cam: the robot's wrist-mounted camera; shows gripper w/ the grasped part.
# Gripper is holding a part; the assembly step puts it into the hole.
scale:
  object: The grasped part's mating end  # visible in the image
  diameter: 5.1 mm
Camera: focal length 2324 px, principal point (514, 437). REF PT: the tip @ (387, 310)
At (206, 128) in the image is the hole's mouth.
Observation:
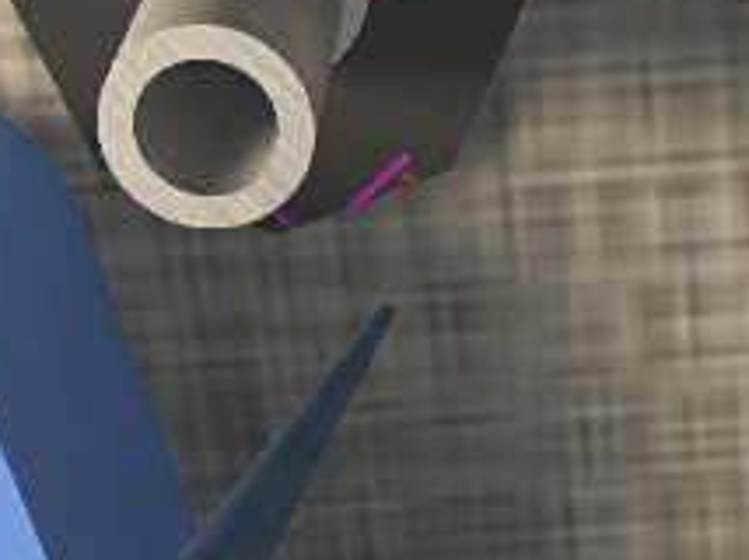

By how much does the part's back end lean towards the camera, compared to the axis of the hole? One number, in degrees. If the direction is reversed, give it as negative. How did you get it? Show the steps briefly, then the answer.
Tip at (387, 310)
20 mm back along its center line: (280, 477)
If it were straight, that would be at (368, 463)
The difference has a component of 39.7 px away from the camera
At about 15.16 px/mm, that's 39.7 / 15.16 = 2.6 mm
Its back end leans asin(2.6 / 20) = 7° that way, so its tip points towards the camera
Answer: -7
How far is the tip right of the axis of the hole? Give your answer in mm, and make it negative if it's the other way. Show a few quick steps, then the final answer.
Tip at (387, 310), hole at (206, 128)
Gap along the axis ≈ 29.3 mm
Pushed straight in, it lands at (408, 141)
Its miss has a component of 200.0 px right
Scale that way ≈ 13.35 px/mm
Offset = 200.0 / 13.35 = 15.0 mm
Answer: 15.0
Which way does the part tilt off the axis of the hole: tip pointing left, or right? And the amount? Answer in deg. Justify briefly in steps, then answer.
Tip at (387, 310)
20 mm back along its center line: (280, 477)
If it were straight, that would be at (368, 463)
The difference has a component of 82.0 px left
At about 17.51 px/mm, that's 82.0 / 17.51 = 4.7 mm
Its back end leans asin(4.7 / 20) = 14° that way, so its tip points right
Answer: Right, 14°
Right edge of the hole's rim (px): (277, 145)
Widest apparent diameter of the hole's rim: 148 px
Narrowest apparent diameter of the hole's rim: 135 px
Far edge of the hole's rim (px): (192, 194)
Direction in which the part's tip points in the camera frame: [0.26, -0.52, 0.81]
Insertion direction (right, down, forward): [0.01, -0.48, 0.88]
